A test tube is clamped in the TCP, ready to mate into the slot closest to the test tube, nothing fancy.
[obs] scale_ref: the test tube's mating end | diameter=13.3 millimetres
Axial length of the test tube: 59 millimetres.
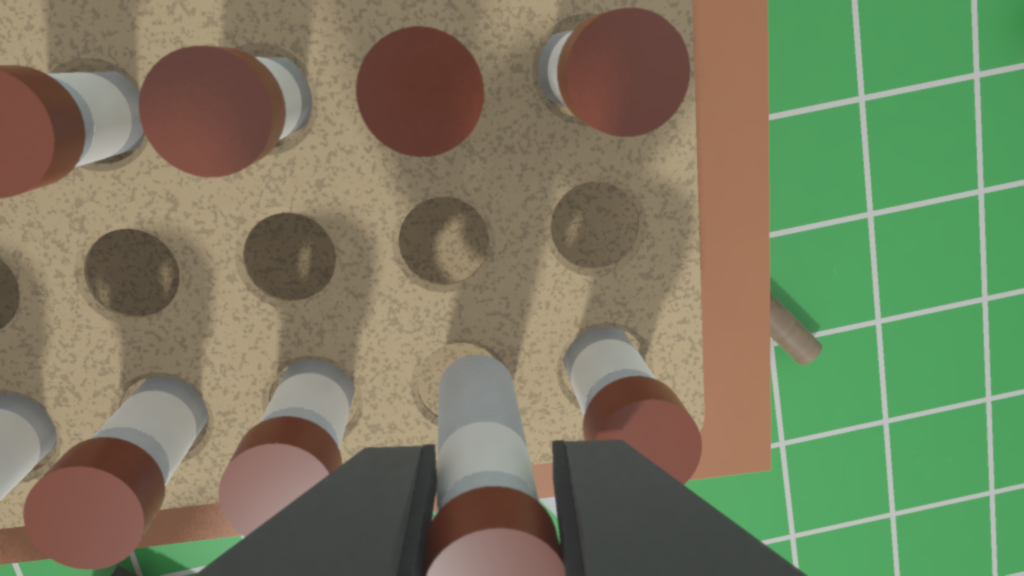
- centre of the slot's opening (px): (460, 385)
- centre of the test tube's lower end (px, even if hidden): (476, 388)
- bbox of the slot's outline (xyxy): [416, 344, 503, 425]
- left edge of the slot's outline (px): (417, 389)
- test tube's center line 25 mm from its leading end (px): (482, 451)
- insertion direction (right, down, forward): [-0.09, -0.26, 0.96]
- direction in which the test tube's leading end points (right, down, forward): [-0.09, -0.26, 0.96]
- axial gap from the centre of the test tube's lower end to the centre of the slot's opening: 0.25 cm
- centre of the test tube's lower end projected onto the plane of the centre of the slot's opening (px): (475, 382)
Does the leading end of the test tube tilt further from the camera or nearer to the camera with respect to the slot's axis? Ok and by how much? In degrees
0°
